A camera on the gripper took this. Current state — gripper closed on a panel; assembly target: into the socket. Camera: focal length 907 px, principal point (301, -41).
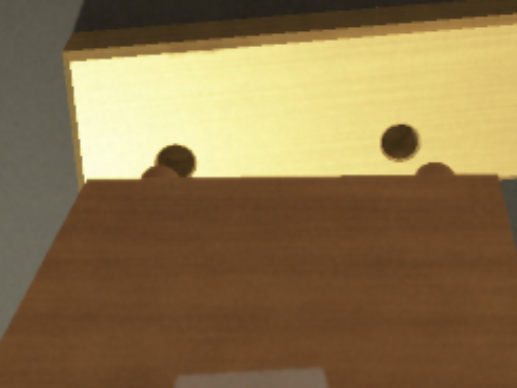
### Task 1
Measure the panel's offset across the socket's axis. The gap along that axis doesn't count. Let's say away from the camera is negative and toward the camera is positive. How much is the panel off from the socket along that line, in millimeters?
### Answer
+9 mm
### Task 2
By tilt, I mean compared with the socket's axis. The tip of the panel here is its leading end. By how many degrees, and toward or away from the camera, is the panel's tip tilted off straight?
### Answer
5 degrees, toward the camera.
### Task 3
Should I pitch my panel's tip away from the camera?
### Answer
Yes.
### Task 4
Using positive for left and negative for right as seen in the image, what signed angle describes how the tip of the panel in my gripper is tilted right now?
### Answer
-10°
